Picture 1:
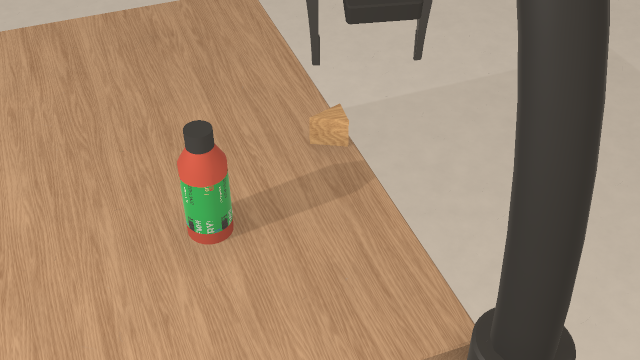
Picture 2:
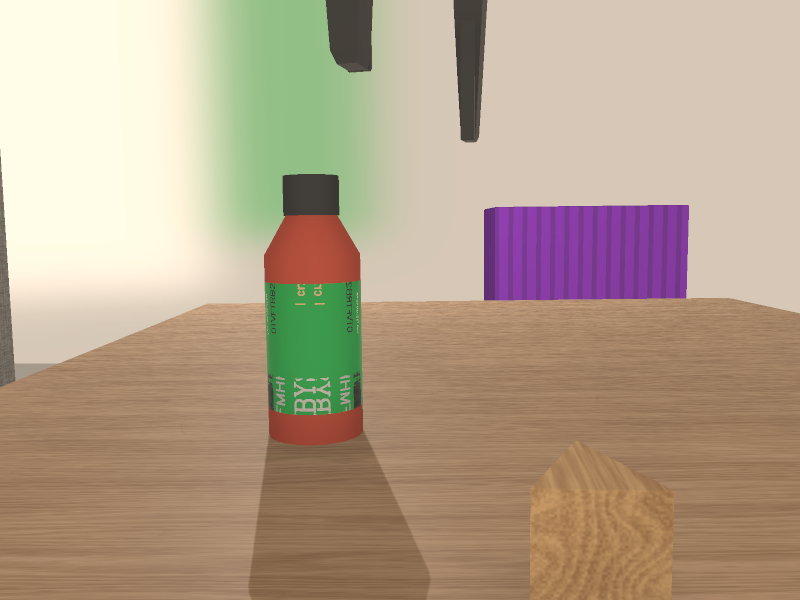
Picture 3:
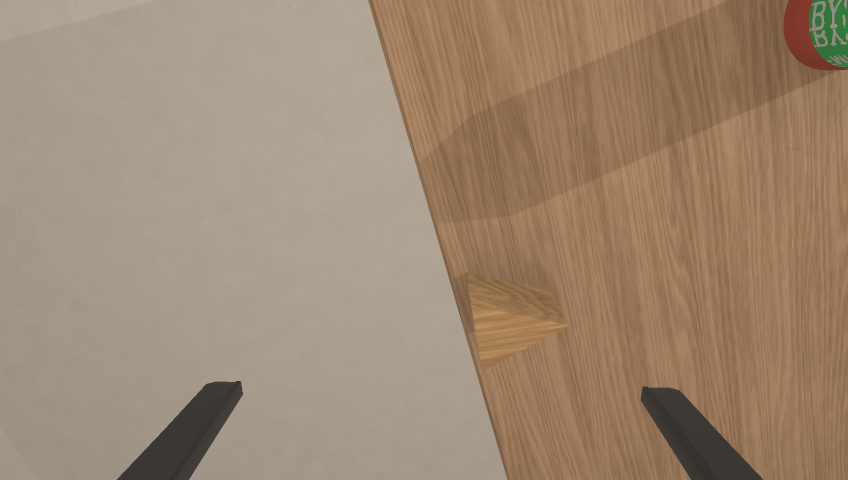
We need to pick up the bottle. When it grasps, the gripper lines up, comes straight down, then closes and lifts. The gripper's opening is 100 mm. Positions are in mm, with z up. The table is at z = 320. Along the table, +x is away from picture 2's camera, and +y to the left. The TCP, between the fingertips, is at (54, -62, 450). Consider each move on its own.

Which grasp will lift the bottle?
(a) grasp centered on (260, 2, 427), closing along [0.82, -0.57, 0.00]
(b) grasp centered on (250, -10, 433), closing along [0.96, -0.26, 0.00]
(b)

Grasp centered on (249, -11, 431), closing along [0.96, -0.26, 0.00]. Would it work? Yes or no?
Yes

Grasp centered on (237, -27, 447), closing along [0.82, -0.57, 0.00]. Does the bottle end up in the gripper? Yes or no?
No

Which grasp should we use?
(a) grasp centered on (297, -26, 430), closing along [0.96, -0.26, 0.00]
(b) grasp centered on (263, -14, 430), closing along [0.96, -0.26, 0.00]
(b)

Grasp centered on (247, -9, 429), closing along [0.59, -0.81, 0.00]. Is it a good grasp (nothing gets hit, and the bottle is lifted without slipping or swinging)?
Yes

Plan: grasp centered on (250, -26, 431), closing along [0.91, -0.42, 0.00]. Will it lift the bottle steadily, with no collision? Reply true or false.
false

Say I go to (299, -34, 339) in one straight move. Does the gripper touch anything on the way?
Yes

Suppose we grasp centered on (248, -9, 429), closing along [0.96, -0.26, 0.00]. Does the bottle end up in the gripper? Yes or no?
Yes

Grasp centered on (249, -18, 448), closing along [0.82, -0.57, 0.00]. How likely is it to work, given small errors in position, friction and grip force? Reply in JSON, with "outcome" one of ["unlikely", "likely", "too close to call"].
{"outcome": "too close to call"}

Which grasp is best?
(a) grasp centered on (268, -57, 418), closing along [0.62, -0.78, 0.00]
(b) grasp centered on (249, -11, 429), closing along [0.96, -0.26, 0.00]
(b)

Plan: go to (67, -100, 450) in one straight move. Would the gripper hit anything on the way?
No
